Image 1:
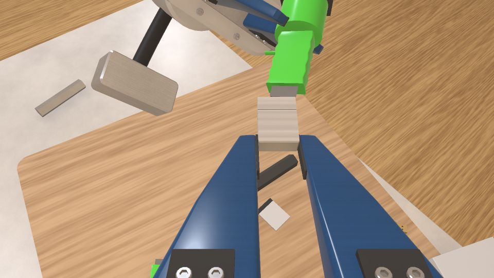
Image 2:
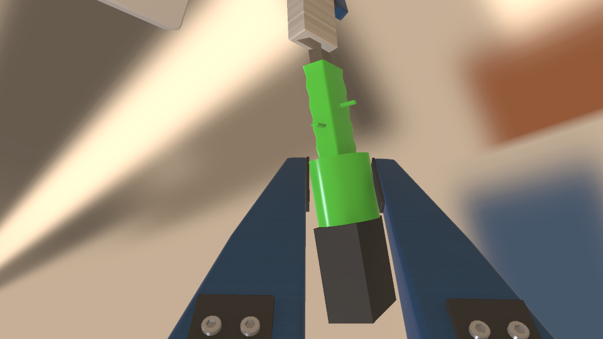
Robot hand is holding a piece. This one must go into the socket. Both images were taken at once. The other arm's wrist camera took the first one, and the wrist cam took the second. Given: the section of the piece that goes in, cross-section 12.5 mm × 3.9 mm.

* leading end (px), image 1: (283, 99)
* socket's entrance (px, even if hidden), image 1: (275, 101)
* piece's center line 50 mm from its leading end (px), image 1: (301, 21)
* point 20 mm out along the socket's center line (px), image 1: (274, 69)
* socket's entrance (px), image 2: (313, 44)
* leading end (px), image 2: (320, 52)
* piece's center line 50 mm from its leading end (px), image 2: (343, 187)
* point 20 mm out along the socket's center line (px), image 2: (316, 94)
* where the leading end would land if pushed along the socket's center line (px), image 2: (320, 48)
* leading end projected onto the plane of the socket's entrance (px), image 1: (283, 102)
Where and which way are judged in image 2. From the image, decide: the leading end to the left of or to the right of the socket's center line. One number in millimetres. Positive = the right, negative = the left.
2.4
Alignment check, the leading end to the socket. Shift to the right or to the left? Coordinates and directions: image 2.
left
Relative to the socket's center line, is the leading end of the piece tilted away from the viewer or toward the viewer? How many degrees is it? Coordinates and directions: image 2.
toward, 13 degrees
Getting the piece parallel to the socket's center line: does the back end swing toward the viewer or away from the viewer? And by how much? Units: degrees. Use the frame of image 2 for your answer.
toward, 13 degrees
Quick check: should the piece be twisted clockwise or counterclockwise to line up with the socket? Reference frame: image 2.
counterclockwise
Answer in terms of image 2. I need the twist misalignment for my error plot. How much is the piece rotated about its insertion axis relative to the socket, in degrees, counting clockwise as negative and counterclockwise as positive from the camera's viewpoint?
-16°
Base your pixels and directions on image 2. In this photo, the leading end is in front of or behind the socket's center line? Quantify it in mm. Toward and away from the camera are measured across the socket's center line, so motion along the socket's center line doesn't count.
behind, 2.6 mm
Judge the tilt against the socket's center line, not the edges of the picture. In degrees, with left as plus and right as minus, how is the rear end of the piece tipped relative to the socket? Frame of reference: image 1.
-14°
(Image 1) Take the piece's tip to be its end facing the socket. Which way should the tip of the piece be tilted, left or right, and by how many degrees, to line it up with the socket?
Right, 14 degrees
